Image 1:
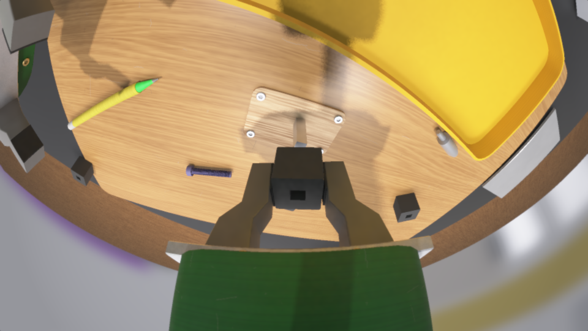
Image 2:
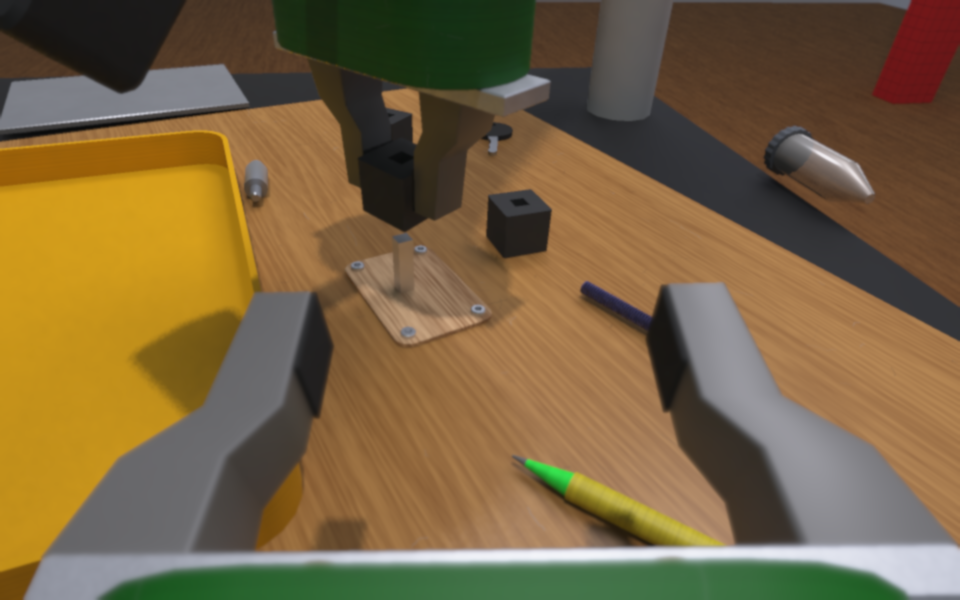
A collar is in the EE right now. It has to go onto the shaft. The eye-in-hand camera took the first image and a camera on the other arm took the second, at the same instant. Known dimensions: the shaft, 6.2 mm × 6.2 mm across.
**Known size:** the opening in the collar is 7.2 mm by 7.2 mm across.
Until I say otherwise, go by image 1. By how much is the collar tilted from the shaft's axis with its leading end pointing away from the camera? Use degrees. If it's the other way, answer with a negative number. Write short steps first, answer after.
If it were straight, the collar would be seen about 47° from end-on
It's seen about 43° from end-on
Its rear end leans 47 - 43 = 4° toward the camera, so its leading end points away from the camera
=> +4

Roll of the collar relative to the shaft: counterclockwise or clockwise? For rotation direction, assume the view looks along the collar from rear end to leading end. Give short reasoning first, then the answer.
Across its leading end, its midline runs from [278, 163] to [320, 163]
Matched to the shaft, that would run from [279, 157] to [318, 169]
So it's rolled about 21° counterclockwise
=> Counterclockwise

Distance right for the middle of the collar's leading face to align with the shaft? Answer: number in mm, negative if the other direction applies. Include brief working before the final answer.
Leading end at [299, 163], shaft at [300, 146]
Gap along the axis ≈ 12.4 mm
Pushed straight on, it lands at [298, 147]
Its miss has a component of 1.2 px left
Scale that way ≈ 1.75 px/mm
Offset = 1.2 / 1.75 = 0.7 mm
=> +0.7

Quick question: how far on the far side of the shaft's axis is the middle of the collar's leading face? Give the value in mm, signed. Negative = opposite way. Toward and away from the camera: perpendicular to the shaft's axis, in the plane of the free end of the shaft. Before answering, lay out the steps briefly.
Image 1: leading end at [299, 163], shaft at [300, 146]
Image 2: leading end at [404, 209], shaft at [402, 238]
Let g be the gap along the axis, d the offset away from image 1's camera, and s the offset to the right in image 1
s ≈ -0.7 mm
In image 1 it looks 8.9 mm out along the axis: 0.67 g + 0.74 d = 8.9
In image 2 it looks 1.0 mm across the axis (right is positive): 0.71 d - 0.71 s = 1.0
Solving: g = 12.5 mm, d = 0.7 mm
=> +0.7

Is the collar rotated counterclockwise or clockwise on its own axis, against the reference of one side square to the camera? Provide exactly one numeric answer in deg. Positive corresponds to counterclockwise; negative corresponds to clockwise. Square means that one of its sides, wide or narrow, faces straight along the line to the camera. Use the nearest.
+3
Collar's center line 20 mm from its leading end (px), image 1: [297, 192]
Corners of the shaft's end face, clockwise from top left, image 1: [296, 141], [307, 144], [303, 151], [293, 149]
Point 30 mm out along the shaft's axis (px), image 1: [301, 189]
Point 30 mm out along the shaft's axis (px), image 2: [399, 166]
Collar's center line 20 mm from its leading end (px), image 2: [401, 161]
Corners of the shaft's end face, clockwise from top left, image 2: [391, 236], [406, 232], [413, 239], [398, 243]
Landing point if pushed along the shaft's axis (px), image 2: [405, 238]

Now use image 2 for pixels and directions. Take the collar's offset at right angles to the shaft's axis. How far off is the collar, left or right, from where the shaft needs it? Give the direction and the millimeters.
1.0 mm right

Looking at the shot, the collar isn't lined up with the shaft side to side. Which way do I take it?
Left
